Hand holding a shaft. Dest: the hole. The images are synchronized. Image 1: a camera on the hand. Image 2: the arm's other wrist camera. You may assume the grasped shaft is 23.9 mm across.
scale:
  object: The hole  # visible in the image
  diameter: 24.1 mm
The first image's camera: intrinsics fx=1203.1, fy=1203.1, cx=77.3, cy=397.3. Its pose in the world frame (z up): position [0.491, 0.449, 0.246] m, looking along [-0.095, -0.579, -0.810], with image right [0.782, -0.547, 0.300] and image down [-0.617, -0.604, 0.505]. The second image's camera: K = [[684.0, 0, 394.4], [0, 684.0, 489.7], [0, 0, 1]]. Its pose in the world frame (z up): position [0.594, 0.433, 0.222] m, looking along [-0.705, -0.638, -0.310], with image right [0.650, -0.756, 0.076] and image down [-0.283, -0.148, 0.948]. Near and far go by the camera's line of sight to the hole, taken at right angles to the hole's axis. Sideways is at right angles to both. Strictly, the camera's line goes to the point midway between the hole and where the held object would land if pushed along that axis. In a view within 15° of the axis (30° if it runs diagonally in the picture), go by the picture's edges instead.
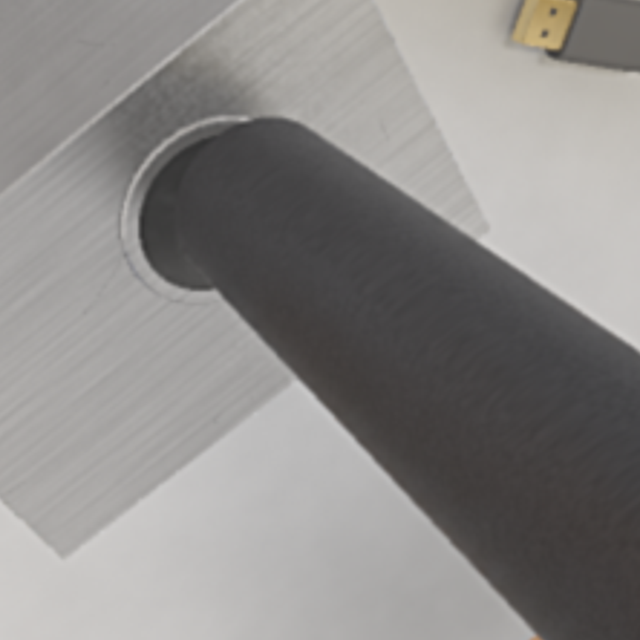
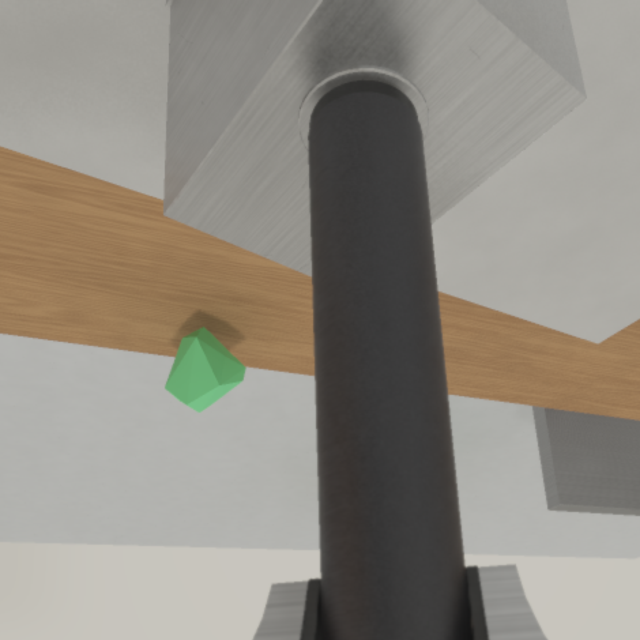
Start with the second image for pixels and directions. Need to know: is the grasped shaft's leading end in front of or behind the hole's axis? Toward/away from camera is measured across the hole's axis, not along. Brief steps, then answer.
The second image: tip at (365, 142), hole at (364, 128)
The first image: tip at (256, 203), hole at (217, 215)
Let g be the gap along the axis, d the offset away from the second image's camera, and s the offset to the right in the second image
s ≈ 0.0 mm
In the second image it looks 2.6 mm out along the axis: 0.69 g + 0.72 d = 2.6
In the first image it looks -4.8 mm across the axis (down is positive): 0.84 d - 0.54 s = -4.8
Solving: g = 9.7 mm, d = -5.7 mm
Final answer: in front
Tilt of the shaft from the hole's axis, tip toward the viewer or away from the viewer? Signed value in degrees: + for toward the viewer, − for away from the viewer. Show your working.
Tip at (365, 142)
50 mm back along its center line: (378, 352)
If it were straight, that would be at (382, 354)
The difference has a component of 2.4 px toward the viewer
At about 2.7 px/mm, that's 2.4 / 2.7 = 0.9 mm
Its back end leans asin(0.9 / 50) = 1° that way, so its tip points away from the viewer
Final answer: -1
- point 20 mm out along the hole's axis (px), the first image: (277, 274)
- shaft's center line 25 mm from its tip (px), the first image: (344, 279)
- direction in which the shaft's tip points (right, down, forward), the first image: [-0.29, -0.49, 0.82]
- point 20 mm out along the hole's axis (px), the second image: (370, 202)
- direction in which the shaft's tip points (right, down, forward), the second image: [-0.06, -0.94, 0.33]
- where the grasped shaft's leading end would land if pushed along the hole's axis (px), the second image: (362, 106)
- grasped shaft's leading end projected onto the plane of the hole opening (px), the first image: (228, 177)
